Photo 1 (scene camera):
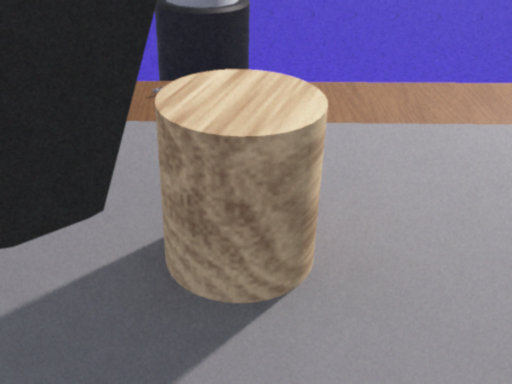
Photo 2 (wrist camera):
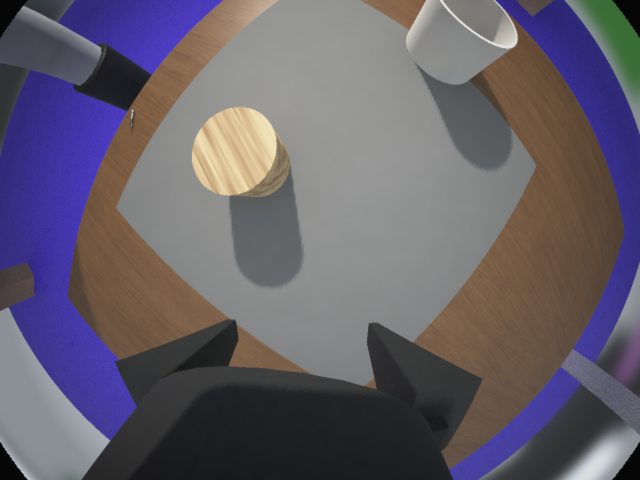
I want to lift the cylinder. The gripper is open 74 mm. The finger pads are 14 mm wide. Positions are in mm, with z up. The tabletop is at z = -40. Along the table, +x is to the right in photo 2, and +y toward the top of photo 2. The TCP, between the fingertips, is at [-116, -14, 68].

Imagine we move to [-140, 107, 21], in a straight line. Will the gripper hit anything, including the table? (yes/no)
yes
